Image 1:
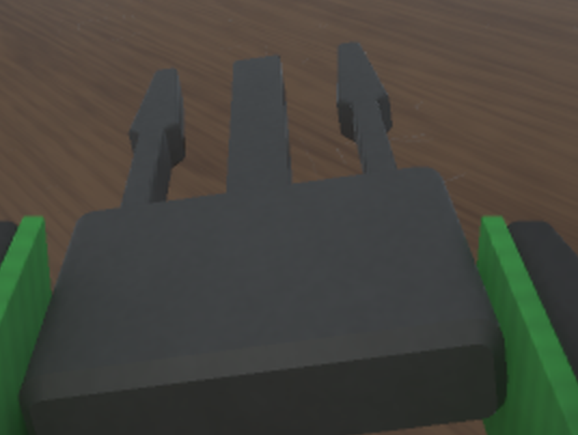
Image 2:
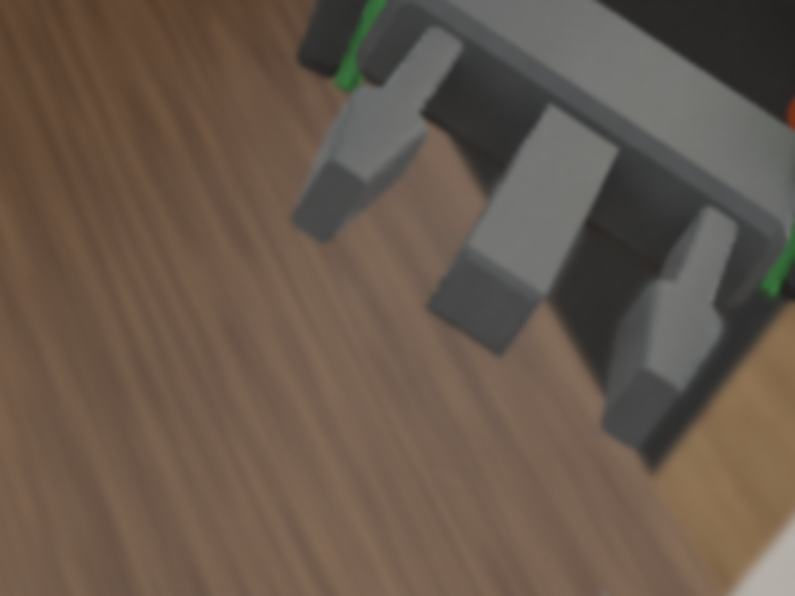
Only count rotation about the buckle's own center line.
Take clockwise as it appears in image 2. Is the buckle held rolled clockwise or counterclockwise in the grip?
clockwise
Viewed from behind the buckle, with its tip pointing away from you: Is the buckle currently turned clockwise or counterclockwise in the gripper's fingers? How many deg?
9° counterclockwise
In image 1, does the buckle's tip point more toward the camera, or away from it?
away
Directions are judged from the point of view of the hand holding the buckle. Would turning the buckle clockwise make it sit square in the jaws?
yes
